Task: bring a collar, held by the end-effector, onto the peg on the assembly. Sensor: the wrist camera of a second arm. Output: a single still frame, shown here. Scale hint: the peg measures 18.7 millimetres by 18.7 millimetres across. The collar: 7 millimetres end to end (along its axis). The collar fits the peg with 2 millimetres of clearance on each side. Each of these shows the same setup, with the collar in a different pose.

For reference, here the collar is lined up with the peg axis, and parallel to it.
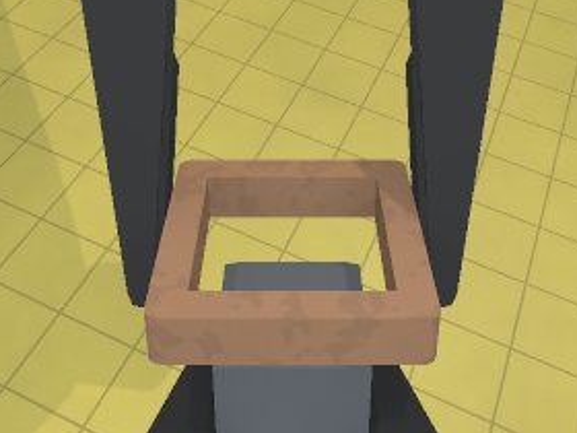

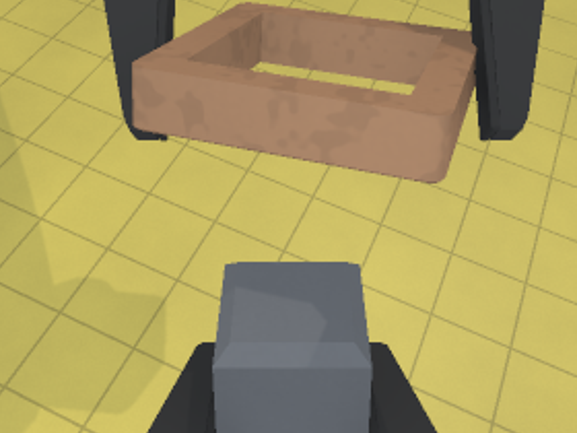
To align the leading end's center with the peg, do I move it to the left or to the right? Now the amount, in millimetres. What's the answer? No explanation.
Left, 3 mm

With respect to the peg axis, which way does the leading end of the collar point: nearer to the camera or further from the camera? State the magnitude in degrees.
Nearer, 7°

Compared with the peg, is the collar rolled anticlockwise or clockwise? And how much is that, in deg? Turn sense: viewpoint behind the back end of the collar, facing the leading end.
Clockwise, 18°

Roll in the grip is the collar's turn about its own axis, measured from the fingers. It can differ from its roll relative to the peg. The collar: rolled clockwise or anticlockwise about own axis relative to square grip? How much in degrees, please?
Clockwise, 18°

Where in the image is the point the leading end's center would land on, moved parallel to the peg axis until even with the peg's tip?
(317,303)

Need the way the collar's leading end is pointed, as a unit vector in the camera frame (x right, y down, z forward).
[-0.06, 0.95, 0.30]

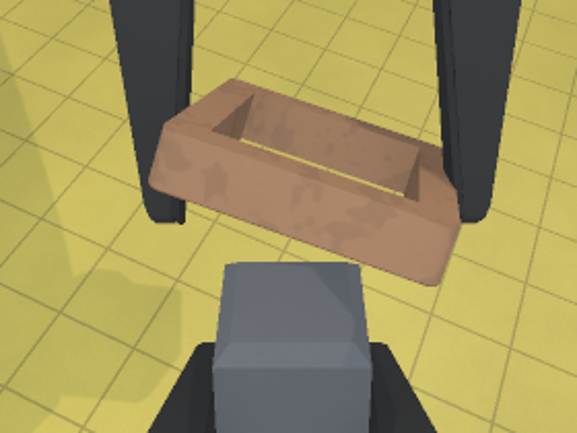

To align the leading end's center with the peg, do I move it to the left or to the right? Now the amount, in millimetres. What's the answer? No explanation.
Left, 2 mm

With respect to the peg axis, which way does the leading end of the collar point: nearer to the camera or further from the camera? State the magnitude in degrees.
Nearer, 14°

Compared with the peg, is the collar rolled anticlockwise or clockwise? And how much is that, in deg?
Clockwise, 12°

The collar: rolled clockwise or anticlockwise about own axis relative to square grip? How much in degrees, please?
Clockwise, 10°

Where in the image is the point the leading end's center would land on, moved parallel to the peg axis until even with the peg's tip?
(308,299)

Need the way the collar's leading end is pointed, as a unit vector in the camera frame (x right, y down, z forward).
[-0.29, 0.94, 0.18]

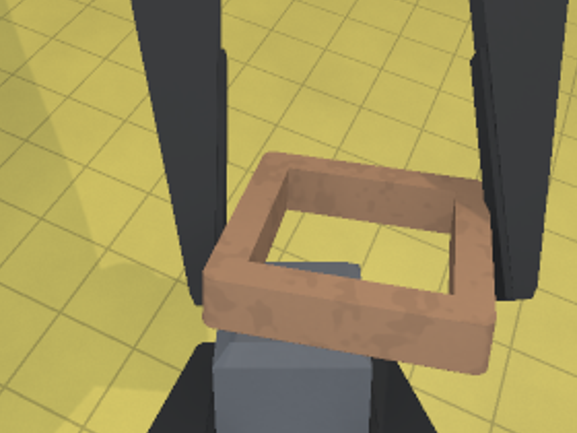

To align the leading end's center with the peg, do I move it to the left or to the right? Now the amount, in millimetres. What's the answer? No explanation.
Left, 8 mm

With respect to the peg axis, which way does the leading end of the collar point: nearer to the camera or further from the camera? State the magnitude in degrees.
Nearer, 4°

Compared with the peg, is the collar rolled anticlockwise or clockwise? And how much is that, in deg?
Clockwise, 11°

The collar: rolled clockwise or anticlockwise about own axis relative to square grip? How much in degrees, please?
Clockwise, 13°

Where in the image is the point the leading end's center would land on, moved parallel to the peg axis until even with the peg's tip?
(355,298)

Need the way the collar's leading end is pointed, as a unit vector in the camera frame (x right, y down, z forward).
[-0.05, 0.93, 0.35]

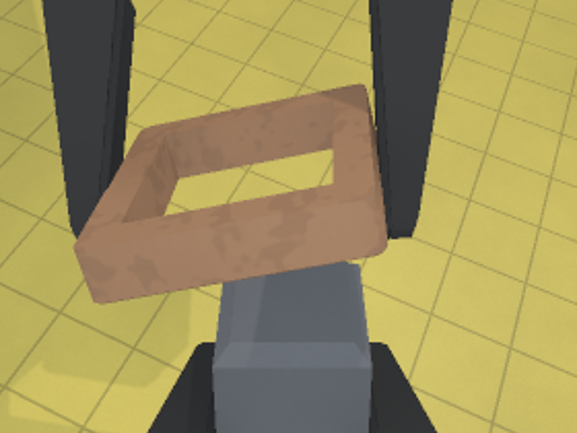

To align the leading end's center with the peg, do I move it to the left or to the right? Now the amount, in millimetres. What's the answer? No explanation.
Right, 5 mm

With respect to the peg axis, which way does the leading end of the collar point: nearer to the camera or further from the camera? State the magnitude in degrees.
Nearer, 7°

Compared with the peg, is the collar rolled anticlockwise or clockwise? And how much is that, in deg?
Clockwise, 3°

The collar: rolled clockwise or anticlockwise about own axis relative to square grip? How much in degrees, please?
0°

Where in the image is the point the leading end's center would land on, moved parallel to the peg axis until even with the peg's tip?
(254,303)

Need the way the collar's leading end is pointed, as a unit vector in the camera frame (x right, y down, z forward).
[0.23, 0.92, 0.30]

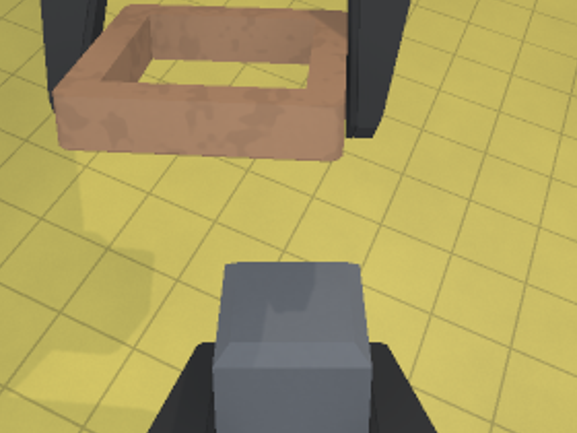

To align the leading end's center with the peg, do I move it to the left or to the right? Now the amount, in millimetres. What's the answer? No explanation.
Right, 8 mm

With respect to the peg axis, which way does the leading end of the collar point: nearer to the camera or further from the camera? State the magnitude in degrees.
Nearer, 2°

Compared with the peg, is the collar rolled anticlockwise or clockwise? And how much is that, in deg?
Clockwise, 4°

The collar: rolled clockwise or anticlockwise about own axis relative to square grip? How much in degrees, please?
Clockwise, 4°

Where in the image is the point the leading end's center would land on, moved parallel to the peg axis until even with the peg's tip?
(226,252)

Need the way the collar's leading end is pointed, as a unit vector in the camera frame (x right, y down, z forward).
[-0.01, 0.92, 0.38]

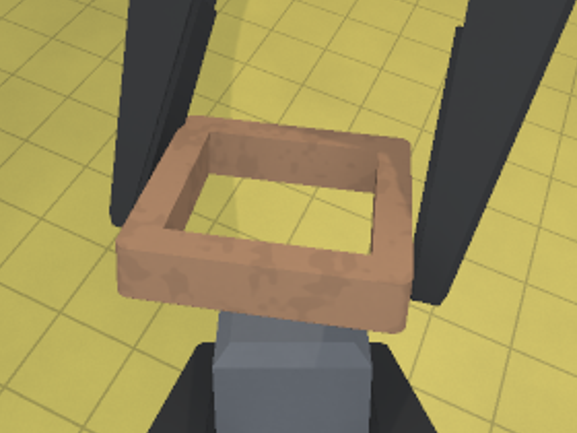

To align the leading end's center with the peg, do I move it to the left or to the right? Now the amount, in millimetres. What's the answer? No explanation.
Right, 2 mm

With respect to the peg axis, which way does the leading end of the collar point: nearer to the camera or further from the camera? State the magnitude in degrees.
Nearer, 1°

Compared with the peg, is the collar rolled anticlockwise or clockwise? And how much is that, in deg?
Clockwise, 7°

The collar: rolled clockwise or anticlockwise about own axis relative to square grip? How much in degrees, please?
Anticlockwise, 15°

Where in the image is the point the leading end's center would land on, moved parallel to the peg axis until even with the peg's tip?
(279,294)

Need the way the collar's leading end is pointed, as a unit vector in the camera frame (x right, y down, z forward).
[-0.06, 0.92, 0.39]
